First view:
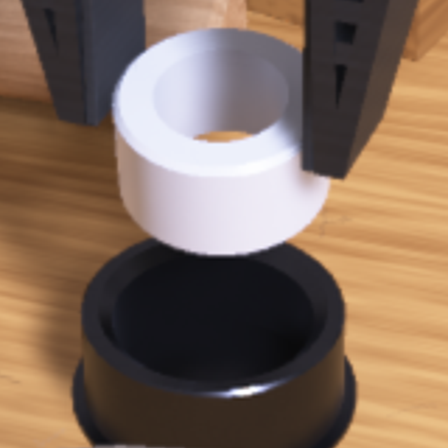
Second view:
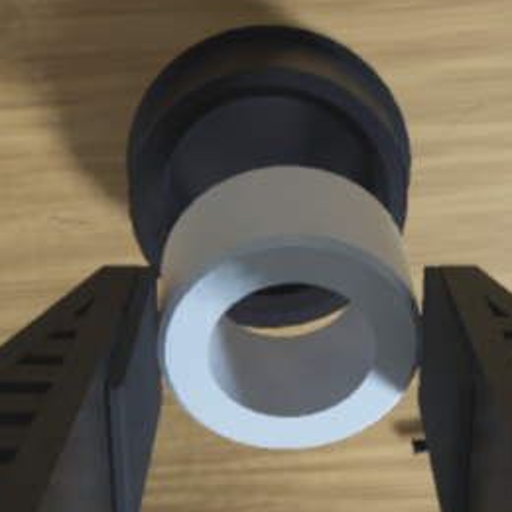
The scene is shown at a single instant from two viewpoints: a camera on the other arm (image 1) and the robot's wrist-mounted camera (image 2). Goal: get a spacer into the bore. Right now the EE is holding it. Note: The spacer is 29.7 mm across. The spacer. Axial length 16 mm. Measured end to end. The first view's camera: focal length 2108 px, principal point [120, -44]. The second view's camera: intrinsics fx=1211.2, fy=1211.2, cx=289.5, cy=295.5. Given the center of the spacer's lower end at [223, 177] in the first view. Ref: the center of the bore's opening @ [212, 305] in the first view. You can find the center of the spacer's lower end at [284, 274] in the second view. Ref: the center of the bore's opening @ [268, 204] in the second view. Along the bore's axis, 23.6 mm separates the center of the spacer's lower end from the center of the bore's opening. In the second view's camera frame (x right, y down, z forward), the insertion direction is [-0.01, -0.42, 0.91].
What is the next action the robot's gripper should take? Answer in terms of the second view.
Swing the spacer's back end 3° left and 10° closer to the camera, pivoting on its leading end. Move the spacer 2 mm left. Then slide it straight in.

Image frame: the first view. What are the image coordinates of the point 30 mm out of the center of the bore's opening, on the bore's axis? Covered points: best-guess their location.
[210, 136]

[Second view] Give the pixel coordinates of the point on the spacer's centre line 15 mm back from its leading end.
[291, 348]

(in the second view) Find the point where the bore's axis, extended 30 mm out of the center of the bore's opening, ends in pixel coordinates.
[266, 295]

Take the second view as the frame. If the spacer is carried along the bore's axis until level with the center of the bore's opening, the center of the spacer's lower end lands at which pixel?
[283, 205]

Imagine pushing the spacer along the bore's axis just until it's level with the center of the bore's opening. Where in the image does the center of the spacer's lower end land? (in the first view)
[225, 309]

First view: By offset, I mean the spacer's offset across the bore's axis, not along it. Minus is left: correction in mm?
-2 mm

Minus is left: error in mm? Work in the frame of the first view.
2 mm
